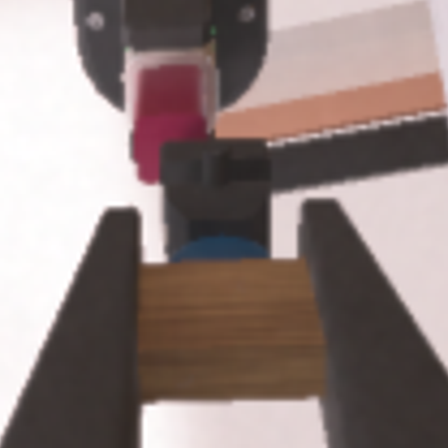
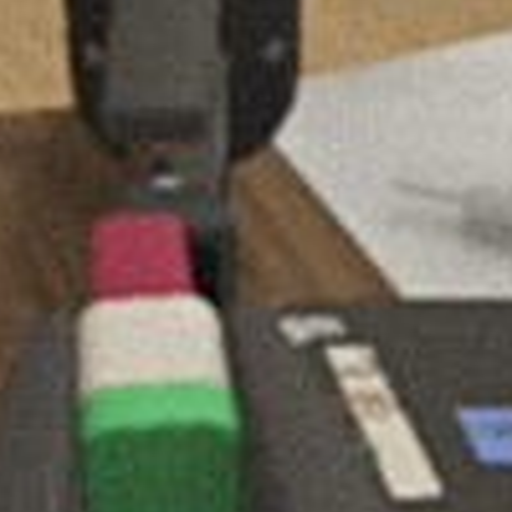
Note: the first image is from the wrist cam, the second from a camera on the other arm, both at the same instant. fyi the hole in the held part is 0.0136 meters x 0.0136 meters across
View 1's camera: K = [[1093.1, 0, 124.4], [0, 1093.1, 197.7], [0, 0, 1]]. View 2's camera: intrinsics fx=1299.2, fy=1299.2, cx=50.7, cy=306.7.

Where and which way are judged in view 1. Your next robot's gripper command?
Shift the held part 7 mm left and 6 mm toward the camera. Then slide it straight on.

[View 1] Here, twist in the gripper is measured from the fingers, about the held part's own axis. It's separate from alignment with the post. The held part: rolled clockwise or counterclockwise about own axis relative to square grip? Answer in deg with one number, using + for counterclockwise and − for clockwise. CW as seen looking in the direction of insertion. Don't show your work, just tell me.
0

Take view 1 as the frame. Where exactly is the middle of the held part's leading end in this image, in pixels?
[214, 186]

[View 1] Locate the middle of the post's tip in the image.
[171, 149]

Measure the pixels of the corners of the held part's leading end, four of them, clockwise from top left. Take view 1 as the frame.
[159, 140], [267, 135], [267, 231], [164, 234]

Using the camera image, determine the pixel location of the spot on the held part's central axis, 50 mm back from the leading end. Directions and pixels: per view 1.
[228, 344]

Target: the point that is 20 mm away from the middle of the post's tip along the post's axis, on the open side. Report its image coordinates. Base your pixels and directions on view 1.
[172, 199]

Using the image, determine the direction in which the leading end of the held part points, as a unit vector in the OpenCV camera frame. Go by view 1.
[0.03, -0.44, 0.90]

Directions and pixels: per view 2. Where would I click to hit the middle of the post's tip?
[136, 255]

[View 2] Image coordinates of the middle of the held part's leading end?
[177, 282]

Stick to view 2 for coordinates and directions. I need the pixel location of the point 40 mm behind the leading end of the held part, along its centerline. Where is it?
[159, 166]

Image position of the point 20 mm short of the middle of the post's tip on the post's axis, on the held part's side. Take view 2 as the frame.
[130, 192]

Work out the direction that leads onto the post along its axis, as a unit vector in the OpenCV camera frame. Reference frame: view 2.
[0.00, 0.54, -0.84]

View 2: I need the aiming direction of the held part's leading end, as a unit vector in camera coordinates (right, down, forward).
[0.00, 0.54, -0.84]

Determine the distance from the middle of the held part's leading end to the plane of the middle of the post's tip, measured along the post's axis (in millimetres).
3 mm

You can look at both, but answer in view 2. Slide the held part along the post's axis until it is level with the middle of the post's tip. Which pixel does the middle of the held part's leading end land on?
[178, 293]

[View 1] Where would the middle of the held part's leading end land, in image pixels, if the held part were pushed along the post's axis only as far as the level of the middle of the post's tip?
[213, 178]
